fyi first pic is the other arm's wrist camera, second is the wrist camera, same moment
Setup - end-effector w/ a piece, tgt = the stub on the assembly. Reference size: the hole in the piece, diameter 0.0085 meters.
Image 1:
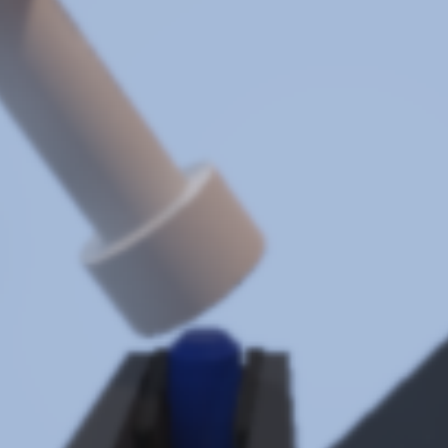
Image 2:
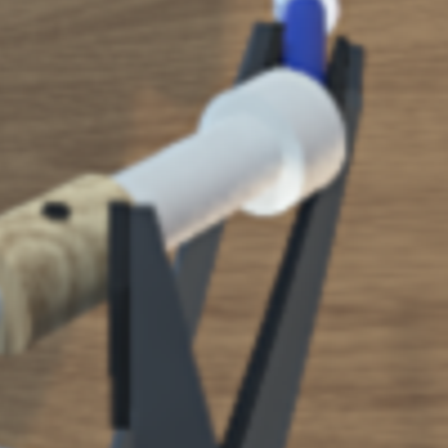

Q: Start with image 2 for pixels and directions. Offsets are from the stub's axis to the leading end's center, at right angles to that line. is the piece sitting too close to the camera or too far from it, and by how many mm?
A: too close to the camera, 1.5 mm

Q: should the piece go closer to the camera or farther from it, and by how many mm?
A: farther from the camera, 1.5 mm

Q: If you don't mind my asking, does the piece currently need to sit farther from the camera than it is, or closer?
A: farther

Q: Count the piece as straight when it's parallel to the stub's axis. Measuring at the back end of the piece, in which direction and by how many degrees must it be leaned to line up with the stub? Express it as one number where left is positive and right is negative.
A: -33°

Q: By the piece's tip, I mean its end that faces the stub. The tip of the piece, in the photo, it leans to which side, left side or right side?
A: right

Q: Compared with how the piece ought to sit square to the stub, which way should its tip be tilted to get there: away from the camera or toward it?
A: Away from the camera
